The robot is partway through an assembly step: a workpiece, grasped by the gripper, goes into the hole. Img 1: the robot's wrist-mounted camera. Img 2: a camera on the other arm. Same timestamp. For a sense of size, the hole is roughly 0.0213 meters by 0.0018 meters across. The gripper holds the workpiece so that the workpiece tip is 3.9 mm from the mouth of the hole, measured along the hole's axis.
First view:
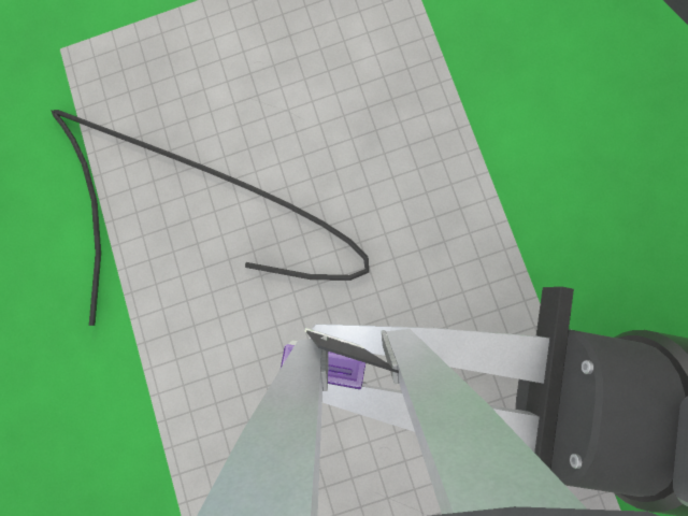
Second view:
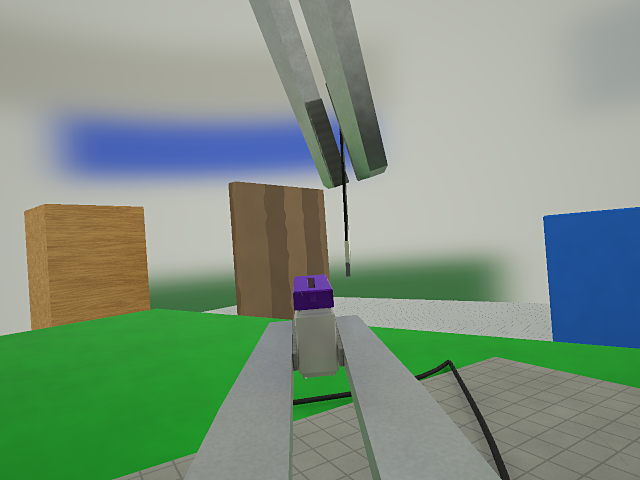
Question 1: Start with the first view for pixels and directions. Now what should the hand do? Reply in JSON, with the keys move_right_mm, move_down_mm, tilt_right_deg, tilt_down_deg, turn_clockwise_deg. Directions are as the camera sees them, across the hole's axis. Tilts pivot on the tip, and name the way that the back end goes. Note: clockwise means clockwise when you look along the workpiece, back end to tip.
{"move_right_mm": -3.4, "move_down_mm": 11.1, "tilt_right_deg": -9, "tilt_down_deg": -1, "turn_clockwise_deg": -8}
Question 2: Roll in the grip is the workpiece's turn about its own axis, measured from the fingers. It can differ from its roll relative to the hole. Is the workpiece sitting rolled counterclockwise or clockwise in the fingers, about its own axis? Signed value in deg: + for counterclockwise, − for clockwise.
-24
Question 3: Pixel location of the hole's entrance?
[322, 367]
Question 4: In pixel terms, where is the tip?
[331, 337]
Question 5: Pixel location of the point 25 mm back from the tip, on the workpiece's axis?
[342, 345]
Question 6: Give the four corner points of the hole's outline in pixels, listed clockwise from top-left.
[294, 359], [352, 370], [351, 375], [293, 364]
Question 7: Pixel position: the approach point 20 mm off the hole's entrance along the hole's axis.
[319, 376]
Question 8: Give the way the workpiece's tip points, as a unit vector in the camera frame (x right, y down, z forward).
[-0.15, 0.08, 0.99]
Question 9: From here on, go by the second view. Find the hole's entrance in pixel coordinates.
[311, 282]
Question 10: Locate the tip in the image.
[348, 266]
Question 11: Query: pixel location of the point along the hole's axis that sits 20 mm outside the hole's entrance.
[306, 215]
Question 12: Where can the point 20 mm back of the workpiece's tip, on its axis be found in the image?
[345, 199]
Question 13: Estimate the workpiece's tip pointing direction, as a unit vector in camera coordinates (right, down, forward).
[0.06, 0.98, 0.20]
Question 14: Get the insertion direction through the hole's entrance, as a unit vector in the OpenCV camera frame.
[0.08, 1.00, 0.05]
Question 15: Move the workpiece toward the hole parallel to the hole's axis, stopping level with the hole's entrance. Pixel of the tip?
[349, 279]
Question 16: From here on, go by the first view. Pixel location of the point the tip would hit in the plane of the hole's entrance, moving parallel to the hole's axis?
[332, 336]
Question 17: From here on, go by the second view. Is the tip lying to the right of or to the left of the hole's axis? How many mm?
11.6 mm right
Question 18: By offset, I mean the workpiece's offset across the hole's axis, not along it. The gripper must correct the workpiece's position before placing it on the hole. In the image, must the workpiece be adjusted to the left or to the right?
To the left
